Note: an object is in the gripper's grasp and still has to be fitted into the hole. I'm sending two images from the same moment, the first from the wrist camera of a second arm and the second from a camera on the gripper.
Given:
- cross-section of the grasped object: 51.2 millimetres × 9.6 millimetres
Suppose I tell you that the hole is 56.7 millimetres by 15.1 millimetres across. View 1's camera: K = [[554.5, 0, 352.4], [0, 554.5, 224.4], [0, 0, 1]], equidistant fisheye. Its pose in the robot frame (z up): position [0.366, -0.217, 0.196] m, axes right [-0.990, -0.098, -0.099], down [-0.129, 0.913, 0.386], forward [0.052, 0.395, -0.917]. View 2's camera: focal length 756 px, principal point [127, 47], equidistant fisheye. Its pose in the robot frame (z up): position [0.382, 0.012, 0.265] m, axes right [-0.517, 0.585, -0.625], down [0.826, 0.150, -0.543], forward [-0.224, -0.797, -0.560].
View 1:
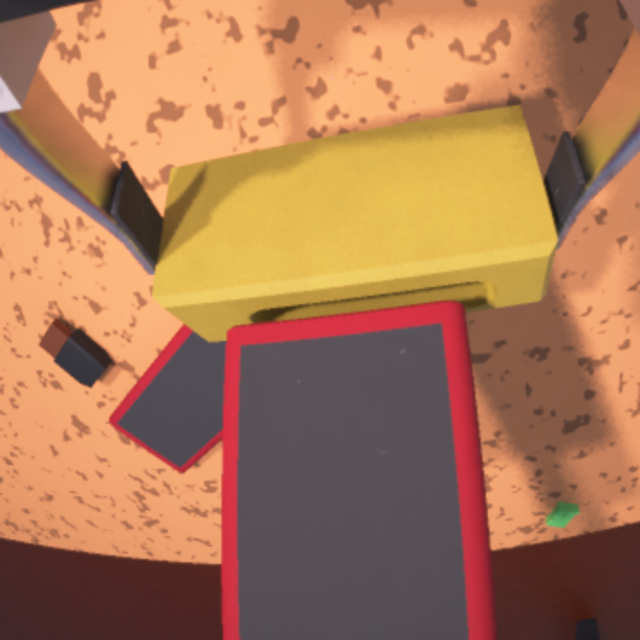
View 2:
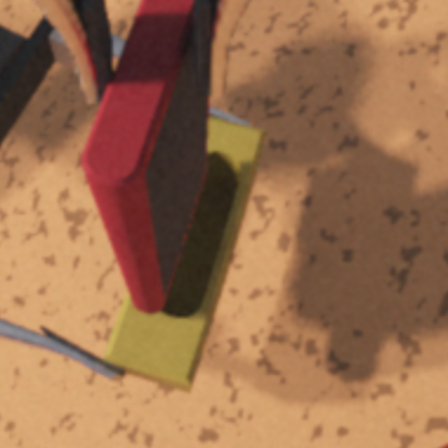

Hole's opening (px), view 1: [371, 309]
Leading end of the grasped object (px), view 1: [342, 320]
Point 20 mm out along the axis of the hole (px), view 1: [376, 395]
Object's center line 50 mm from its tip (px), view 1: [351, 565]
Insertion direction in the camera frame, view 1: [-0.04, -0.85, 0.52]
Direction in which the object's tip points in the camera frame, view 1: [-0.04, -0.85, 0.52]
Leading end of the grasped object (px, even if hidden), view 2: [170, 235]
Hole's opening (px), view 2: [199, 232]
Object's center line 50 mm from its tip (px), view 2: [166, 182]
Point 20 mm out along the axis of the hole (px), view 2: [200, 213]
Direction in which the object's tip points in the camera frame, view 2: [0.07, 0.50, 0.87]
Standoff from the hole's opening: 5 mm
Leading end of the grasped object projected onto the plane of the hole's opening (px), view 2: [170, 240]
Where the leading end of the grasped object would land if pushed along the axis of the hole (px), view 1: [341, 298]
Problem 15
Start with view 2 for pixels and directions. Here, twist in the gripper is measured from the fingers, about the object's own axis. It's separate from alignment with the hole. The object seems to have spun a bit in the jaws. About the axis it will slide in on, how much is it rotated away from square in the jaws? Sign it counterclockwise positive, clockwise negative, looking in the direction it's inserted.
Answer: -20°
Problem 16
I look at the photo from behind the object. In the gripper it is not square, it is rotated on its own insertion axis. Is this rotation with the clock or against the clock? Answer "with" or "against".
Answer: with
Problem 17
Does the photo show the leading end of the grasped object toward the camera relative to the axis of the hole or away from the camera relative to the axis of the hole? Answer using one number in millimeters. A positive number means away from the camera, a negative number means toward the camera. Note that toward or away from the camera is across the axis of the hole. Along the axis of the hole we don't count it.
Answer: -2
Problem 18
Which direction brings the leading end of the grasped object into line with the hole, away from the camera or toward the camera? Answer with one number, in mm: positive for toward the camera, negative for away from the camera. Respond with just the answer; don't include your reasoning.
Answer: -2
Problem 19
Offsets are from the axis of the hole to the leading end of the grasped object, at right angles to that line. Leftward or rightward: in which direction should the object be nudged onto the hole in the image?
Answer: Rightward
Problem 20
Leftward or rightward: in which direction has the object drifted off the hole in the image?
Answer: Leftward
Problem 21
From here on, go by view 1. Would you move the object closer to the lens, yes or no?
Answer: No
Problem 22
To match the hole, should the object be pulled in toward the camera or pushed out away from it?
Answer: Pushed out
